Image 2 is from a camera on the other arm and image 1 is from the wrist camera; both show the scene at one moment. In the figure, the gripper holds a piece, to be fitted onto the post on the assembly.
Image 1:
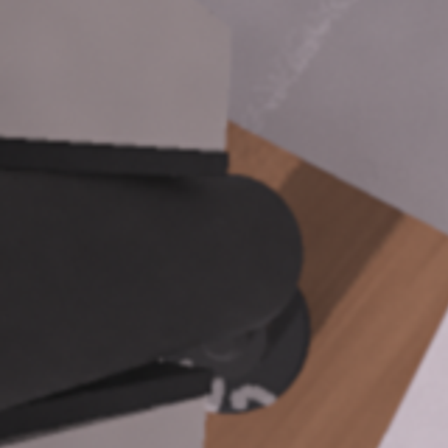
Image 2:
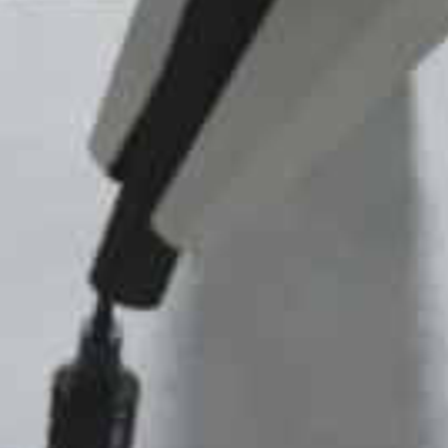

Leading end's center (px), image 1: [229, 252]
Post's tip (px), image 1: [219, 341]
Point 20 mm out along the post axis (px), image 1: [196, 353]
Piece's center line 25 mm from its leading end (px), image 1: [45, 279]
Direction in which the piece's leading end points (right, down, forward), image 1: [0.26, 0.05, 0.96]
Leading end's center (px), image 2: [124, 291]
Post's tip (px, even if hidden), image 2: [106, 288]
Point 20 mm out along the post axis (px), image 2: [119, 169]
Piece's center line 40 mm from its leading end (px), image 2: [227, 12]
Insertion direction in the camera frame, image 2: [-0.04, 0.72, 0.69]
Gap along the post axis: 4.2 mm
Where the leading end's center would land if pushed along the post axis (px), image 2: [121, 315]
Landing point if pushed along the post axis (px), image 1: [232, 254]
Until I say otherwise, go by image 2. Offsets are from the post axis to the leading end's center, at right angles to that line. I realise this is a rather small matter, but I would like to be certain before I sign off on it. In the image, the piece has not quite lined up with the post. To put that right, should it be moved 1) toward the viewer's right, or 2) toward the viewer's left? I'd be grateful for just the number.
2
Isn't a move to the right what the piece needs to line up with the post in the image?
No
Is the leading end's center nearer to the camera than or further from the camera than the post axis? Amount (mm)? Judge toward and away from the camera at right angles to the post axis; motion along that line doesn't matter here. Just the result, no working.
Nearer, 5.6 mm
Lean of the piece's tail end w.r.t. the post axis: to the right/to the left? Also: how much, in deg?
Right, 13°
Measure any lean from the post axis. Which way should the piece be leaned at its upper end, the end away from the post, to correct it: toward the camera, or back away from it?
Toward the camera
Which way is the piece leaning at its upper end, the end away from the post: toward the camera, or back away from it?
Back away from it
